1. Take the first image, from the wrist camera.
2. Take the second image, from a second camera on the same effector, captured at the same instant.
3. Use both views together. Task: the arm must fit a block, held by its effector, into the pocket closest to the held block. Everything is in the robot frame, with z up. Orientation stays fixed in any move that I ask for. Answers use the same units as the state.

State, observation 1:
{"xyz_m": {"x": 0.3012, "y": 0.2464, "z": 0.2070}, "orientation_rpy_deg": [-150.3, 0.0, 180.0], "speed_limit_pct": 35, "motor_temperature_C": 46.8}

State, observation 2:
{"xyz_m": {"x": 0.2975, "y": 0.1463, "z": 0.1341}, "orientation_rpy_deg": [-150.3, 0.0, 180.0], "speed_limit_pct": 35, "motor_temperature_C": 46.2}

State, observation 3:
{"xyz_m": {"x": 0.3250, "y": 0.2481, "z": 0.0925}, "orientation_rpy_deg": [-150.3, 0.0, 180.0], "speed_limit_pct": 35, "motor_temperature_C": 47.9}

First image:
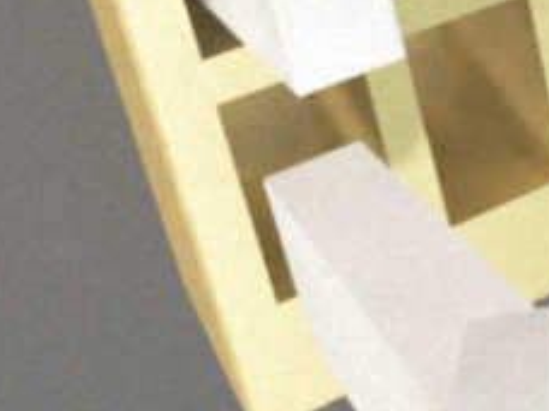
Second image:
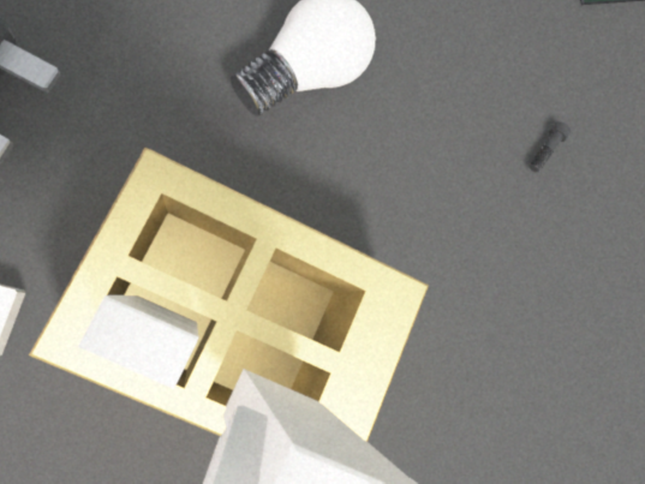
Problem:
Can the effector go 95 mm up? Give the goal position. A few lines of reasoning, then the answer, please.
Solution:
Now at {"x": 0.3250, "y": 0.2481, "z": 0.0925}
Move by {"x": 0.0000, "y": 0.0000, "z": 0.0950}
x: 0.3250 + 0.0000 = 0.3250
y: 0.2481 + 0.0000 = 0.2481
z: 0.0925 + 0.0950 = 0.1875
Answer: {"x": 0.3250, "y": 0.2481, "z": 0.1875}
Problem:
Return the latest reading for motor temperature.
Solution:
47.9 C
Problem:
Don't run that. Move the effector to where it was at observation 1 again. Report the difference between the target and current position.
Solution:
{"x": -0.0238, "y": -0.0017, "z": 0.1145}
